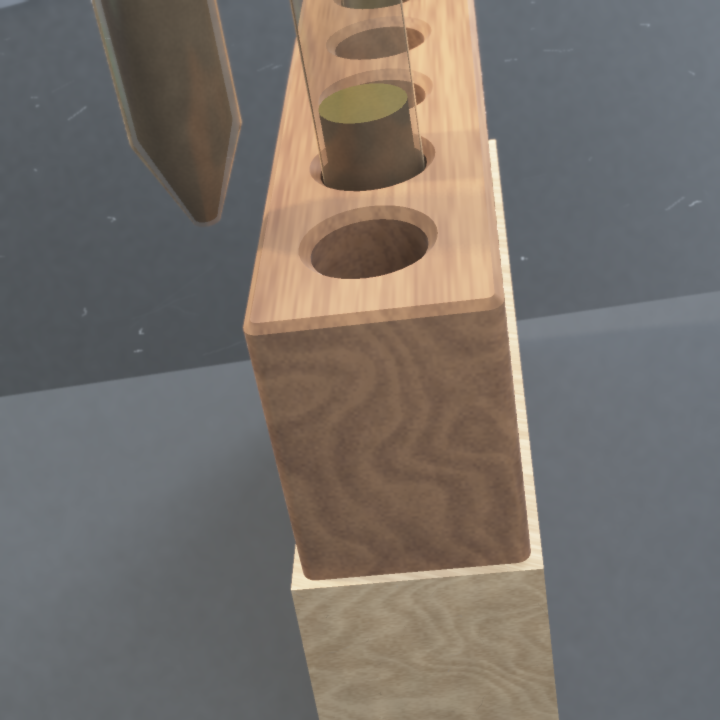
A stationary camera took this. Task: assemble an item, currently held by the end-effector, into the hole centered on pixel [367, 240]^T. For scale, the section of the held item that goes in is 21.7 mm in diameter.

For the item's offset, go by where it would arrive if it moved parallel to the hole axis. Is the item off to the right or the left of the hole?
It's off to the left.
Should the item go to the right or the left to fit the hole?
It should go to the right.
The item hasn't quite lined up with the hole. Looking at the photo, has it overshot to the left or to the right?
It has overshot to the left.
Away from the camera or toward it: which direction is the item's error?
Away from the camera.
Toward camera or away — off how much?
16.9 mm away from the camera.
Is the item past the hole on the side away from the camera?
Yes
